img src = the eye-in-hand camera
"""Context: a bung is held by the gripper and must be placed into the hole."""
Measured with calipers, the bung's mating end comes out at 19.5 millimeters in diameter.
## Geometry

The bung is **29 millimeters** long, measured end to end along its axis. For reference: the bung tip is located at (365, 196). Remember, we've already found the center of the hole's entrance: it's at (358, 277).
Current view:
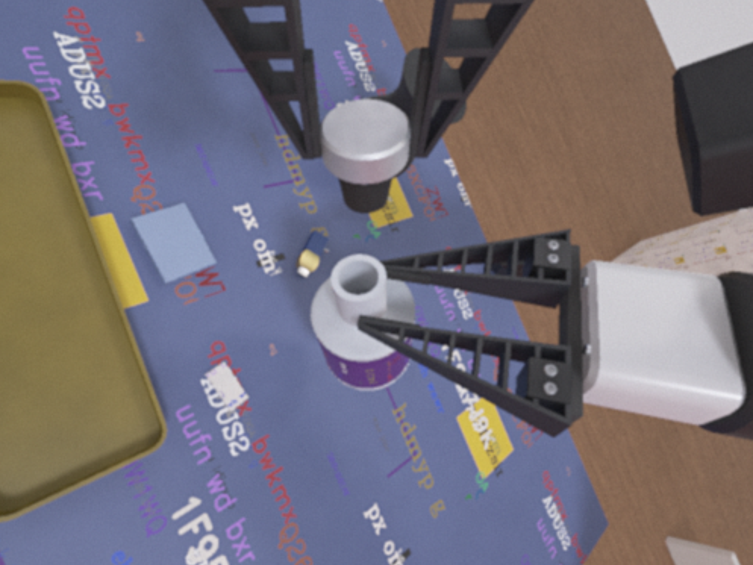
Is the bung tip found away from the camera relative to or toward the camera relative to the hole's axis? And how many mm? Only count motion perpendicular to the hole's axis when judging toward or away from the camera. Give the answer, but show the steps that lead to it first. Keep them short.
Leading end at (365, 196), hole at (358, 277)
Gap along the axis ≈ 60.5 mm
Pushed straight in, it lands at (372, 283)
Its miss has a component of 8.1 px toward the camera
Scale that way ≈ 1.73 px/mm
Offset = 8.1 / 1.73 = 4.7 mm
Answer: Toward, 4.7 mm

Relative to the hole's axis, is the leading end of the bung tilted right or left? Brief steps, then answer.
Leading end at (365, 196)
20 mm back along its center line: (365, 151)
If it were straight, that would be at (362, 151)
The difference has a component of 3.1 px right
At about 3.17 px/mm, that's 3.1 / 3.17 = 1.0 mm
Its back end leans asin(1.0 / 20) = 3° that way, so its leading end points left
Answer: Left

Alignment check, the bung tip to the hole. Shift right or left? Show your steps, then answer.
Leading end at (365, 196), hole at (358, 277)
Gap along the axis ≈ 60.5 mm
Pushed straight in, it lands at (372, 283)
Its miss has a component of 13.0 px right
Scale that way ≈ 2.04 px/mm
Offset = 13.0 / 2.04 = 6.4 mm
Answer: Left
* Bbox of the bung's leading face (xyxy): [343, 180, 388, 213]
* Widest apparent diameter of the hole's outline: 41 px
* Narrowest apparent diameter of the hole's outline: 34 px
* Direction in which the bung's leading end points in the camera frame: [0.04, 0.51, 0.86]
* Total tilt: 3 degrees
